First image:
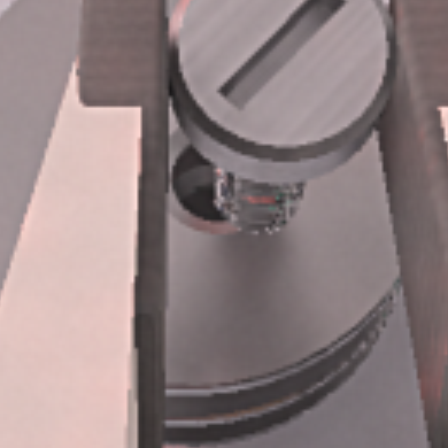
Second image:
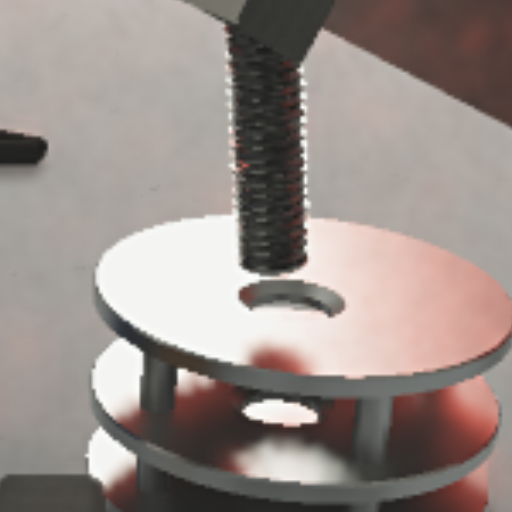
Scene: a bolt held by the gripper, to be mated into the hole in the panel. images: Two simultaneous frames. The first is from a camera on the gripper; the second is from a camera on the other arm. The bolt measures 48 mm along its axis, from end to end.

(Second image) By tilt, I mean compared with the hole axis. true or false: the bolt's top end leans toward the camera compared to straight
true
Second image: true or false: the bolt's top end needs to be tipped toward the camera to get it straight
false
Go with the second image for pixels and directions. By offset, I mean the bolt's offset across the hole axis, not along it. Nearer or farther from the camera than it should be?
nearer
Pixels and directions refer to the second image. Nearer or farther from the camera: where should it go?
farther
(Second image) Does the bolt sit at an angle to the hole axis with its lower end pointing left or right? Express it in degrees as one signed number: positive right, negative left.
7
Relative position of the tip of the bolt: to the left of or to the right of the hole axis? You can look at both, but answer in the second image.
Left
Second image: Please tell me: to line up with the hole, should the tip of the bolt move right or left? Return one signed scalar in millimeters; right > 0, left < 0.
3.0
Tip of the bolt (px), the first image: (256, 192)
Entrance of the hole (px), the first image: (218, 173)
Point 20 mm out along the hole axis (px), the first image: (221, 102)
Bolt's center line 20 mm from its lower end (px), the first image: (265, 143)
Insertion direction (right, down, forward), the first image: [0.00, 0.45, 0.89]
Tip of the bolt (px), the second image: (272, 262)
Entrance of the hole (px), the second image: (291, 299)
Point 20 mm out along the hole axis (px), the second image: (304, 159)
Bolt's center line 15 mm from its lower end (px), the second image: (268, 154)
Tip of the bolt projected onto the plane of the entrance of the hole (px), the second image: (268, 314)
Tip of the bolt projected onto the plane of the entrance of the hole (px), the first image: (254, 216)
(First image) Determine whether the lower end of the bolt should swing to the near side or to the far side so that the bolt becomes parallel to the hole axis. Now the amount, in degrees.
Near side, 7°
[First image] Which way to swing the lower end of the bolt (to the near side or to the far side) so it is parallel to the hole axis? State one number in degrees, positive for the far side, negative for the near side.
-7
